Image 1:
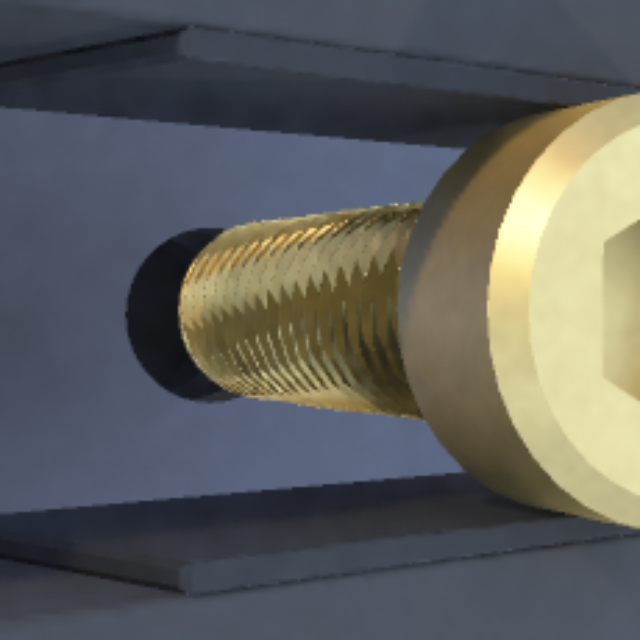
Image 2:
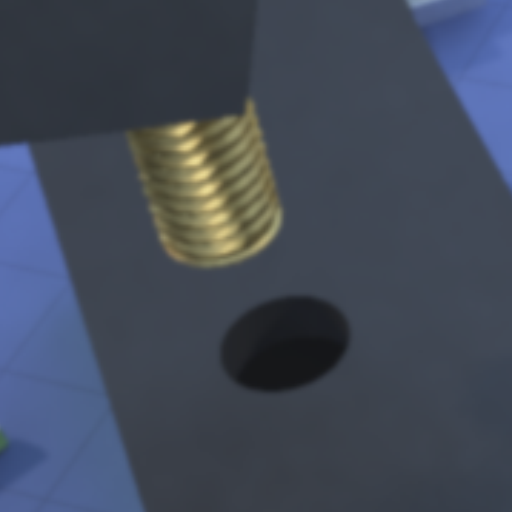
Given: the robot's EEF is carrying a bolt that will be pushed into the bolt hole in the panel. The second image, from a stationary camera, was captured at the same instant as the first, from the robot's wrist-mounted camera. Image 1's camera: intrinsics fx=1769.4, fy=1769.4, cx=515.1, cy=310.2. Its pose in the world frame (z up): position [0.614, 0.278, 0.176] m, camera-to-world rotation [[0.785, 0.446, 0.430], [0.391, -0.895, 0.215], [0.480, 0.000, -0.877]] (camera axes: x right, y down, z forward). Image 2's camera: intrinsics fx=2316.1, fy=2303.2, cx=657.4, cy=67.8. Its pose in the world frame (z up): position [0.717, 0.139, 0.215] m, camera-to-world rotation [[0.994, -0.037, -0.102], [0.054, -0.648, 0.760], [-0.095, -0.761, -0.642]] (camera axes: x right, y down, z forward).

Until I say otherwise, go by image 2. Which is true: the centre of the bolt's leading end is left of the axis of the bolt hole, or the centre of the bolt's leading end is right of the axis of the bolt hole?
left

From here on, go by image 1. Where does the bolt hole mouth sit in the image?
[211, 315]

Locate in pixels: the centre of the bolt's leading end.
[260, 311]

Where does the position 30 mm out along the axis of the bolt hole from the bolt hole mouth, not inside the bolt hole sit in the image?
[372, 316]

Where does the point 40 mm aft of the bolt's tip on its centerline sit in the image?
[560, 310]

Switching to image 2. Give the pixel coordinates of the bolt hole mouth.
[285, 343]

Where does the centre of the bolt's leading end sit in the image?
[222, 227]

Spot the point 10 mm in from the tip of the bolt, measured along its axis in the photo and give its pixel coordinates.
[199, 151]

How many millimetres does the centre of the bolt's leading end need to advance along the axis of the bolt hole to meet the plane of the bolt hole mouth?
17.4 mm

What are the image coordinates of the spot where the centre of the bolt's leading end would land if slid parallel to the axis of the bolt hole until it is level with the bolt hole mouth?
[259, 350]

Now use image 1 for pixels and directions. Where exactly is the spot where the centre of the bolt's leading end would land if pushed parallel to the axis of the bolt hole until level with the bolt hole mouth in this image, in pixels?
[178, 311]

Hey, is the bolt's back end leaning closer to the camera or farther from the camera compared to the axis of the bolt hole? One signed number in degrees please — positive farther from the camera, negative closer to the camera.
0

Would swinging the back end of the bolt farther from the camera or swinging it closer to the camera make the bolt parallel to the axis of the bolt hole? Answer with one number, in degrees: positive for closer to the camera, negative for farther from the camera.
0
